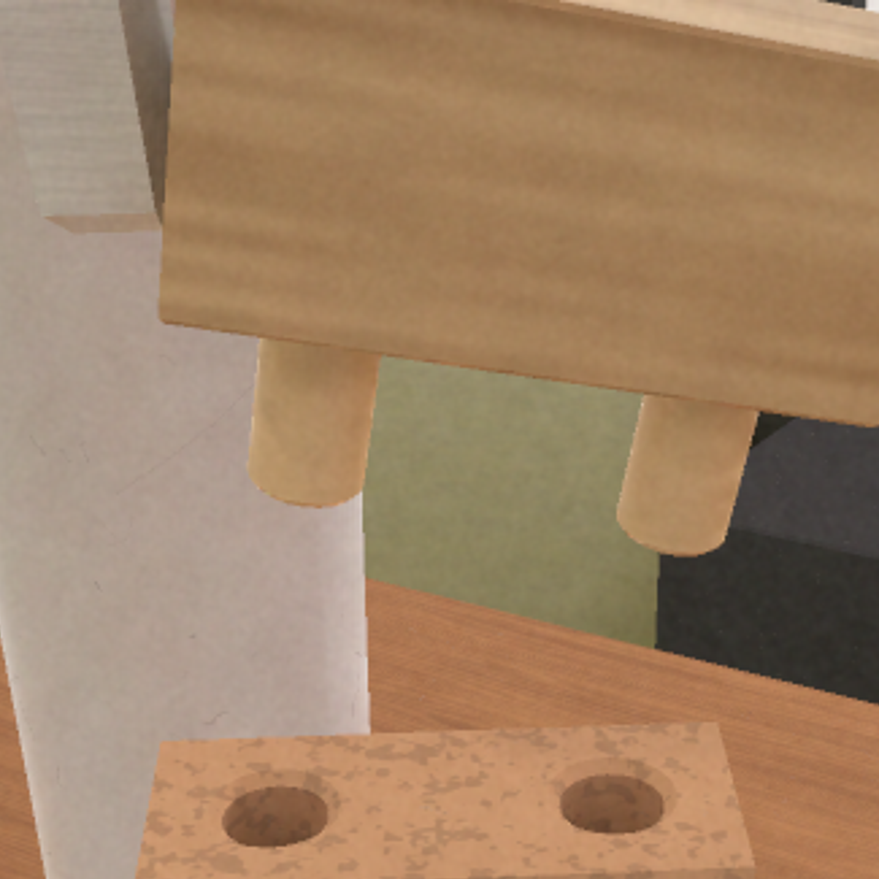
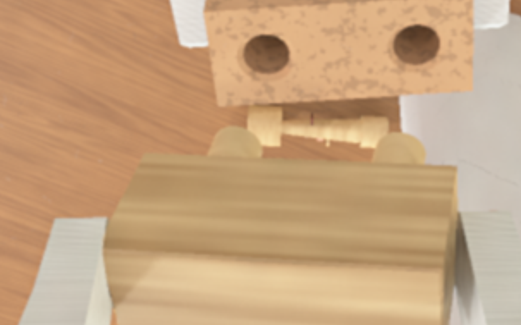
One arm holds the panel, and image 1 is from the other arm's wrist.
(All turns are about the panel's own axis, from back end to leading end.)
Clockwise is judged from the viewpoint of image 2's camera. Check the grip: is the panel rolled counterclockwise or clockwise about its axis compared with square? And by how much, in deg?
Counterclockwise, 5.8°
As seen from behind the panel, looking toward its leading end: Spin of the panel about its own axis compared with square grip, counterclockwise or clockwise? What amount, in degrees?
Counterclockwise, 5.8°
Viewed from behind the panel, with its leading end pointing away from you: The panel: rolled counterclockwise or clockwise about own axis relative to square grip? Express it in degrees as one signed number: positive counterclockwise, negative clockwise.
+5.8
